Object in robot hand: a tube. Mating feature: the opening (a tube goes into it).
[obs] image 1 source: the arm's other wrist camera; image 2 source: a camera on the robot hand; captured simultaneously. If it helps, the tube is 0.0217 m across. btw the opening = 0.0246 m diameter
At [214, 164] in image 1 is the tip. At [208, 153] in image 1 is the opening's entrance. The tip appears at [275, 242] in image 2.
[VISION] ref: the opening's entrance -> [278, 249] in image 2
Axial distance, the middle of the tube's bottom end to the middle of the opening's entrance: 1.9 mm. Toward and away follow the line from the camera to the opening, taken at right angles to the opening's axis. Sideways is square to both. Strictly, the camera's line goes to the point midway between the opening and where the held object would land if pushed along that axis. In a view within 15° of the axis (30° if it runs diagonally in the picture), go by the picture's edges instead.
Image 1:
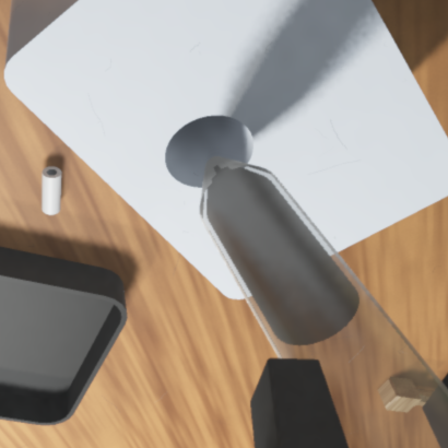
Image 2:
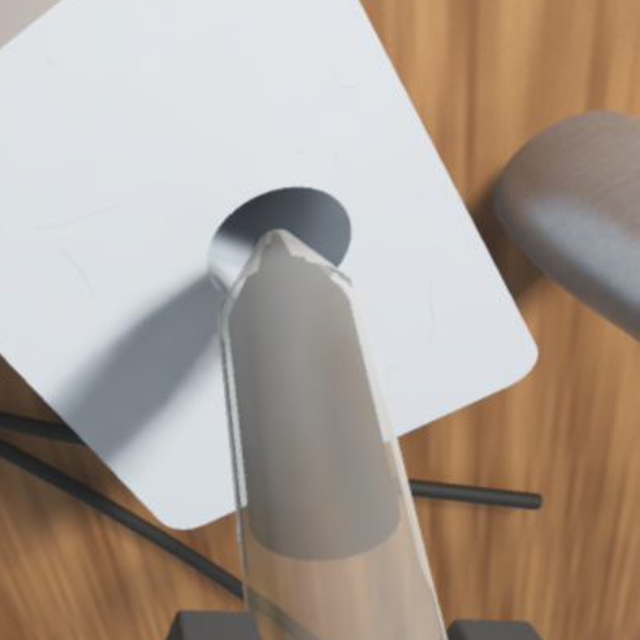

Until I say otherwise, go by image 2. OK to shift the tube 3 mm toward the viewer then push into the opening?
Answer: No. That move goes the wrong way. Swing the tube's back end 10° to the right, pivoting on its tip. Shift the tube 3 mm away from the viewer. Then slide it straight in.
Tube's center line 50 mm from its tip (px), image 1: [291, 278]
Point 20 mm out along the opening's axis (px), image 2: [311, 314]
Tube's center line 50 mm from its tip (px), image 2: [312, 456]
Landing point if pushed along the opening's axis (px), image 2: [272, 236]
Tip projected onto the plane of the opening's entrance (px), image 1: [213, 160]

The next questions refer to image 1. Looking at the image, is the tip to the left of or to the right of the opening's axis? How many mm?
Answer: Right, 1 mm
